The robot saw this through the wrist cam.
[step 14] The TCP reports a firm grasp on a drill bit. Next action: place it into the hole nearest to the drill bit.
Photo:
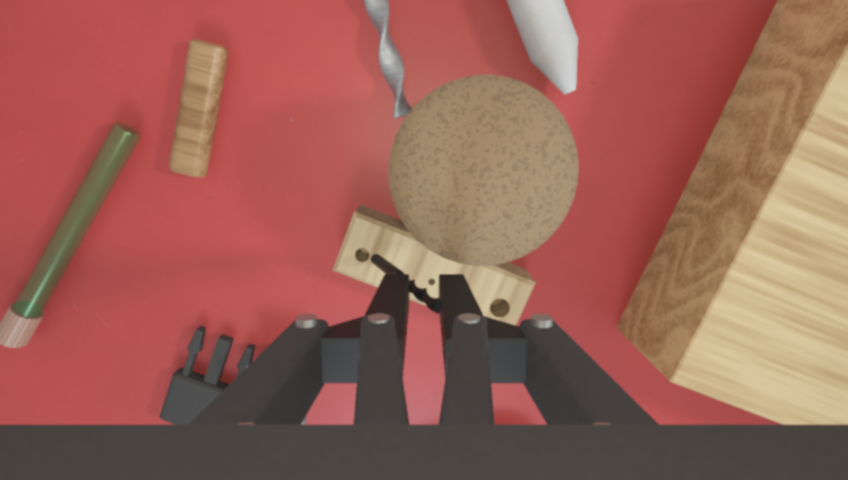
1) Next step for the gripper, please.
Tilt the drill bit's back end 20° to the left, pivoting on its leading end. Move the drill bit 5.1 mm to the left and 1.2 mm toward the top of the picture. Then slide it straight in.
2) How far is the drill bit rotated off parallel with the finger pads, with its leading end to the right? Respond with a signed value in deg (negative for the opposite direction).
-20
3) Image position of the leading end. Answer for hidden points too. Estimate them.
[375, 258]
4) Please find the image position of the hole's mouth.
[362, 255]
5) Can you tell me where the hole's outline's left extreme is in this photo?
[354, 255]
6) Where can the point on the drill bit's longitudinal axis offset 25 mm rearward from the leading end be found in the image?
[395, 273]
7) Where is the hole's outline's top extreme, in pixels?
[361, 248]
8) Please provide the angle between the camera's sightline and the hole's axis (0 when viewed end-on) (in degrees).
15°
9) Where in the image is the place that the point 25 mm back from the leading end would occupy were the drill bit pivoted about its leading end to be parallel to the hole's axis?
[368, 276]
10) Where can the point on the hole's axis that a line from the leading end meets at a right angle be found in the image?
[361, 255]
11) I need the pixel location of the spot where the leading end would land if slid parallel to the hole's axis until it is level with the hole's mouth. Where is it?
[375, 258]
